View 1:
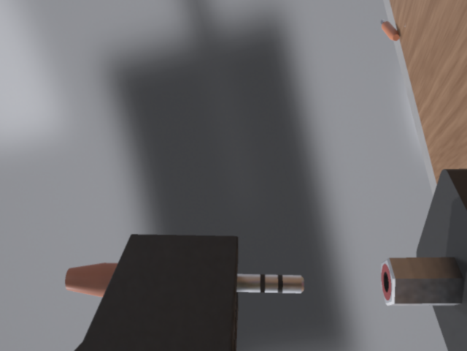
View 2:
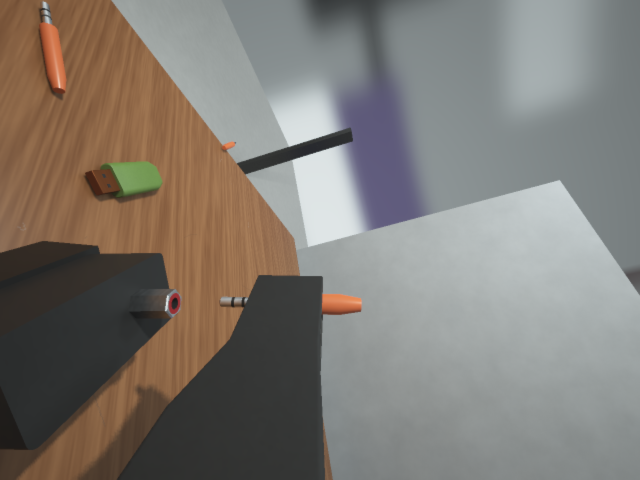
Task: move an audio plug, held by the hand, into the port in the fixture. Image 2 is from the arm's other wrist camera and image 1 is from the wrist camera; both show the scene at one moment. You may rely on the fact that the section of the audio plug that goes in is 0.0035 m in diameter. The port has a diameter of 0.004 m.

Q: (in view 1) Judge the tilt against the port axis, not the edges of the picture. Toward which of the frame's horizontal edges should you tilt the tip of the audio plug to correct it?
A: Toward the top edge
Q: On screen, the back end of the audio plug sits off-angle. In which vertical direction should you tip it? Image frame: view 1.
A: Down
